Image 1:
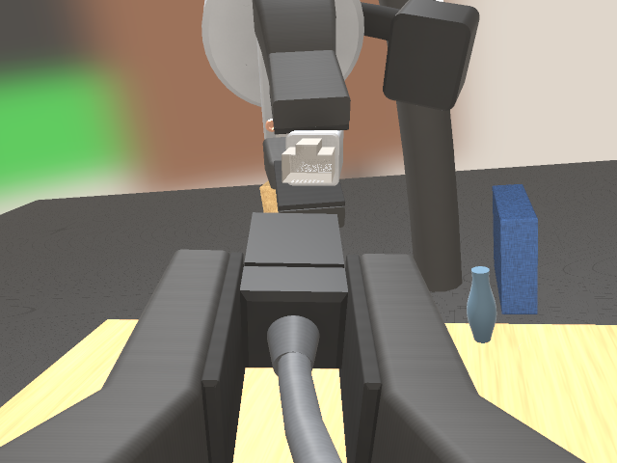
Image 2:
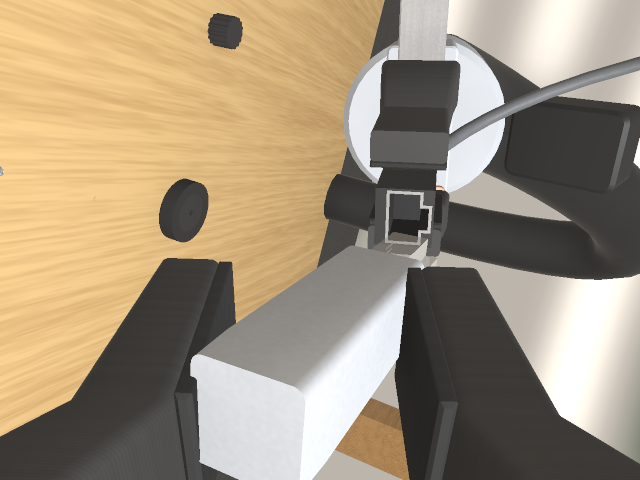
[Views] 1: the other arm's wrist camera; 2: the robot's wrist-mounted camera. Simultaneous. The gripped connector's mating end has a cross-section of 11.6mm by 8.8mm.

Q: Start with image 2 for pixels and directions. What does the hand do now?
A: Tilt the gripped connector's rear end 14 deg right and 6 deg farther from the camera, pivoting on its tip. Twist it 3 deg counterclockwise, as seen from its rear end. Move the gripped connector 2 mm left and 3 mm farther from the camera. Then push it straight in.
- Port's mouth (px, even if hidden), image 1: [294, 247]
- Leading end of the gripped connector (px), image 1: [306, 169]
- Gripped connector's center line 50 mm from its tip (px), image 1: [322, 144]
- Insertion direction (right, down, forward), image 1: [0.02, 0.49, -0.87]
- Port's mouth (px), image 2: [403, 218]
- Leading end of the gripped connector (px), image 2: [407, 263]
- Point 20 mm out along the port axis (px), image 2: [397, 252]
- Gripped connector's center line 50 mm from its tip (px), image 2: [274, 396]
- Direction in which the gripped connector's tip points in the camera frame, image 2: [0.43, -0.25, 0.87]
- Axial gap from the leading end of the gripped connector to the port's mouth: 31 mm
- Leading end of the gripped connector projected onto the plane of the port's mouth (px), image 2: [415, 208]
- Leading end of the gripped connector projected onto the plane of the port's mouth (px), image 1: [309, 235]

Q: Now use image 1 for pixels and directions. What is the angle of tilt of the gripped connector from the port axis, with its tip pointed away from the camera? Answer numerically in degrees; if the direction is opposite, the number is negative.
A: -14
